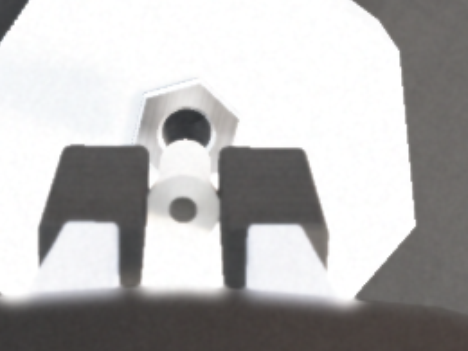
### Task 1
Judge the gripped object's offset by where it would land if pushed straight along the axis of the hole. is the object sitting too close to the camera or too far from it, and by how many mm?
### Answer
too far from the camera, 1.8 mm
